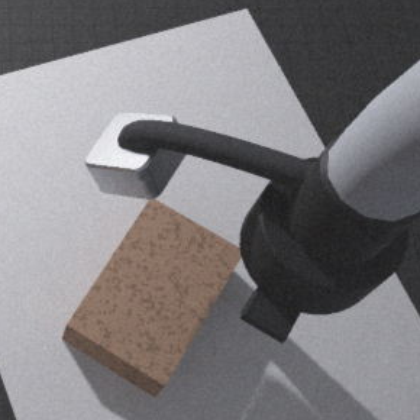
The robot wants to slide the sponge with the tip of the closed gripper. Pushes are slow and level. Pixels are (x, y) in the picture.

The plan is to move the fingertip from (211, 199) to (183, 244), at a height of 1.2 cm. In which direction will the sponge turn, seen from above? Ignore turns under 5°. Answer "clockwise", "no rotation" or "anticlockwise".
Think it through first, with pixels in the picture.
In the picture, it goes mostly down.
The center of mass is at (152, 295).
The push's line passes through the center of mass.
Pushing down, through the center of mass, slides it with almost no turn.
Answer: no rotation
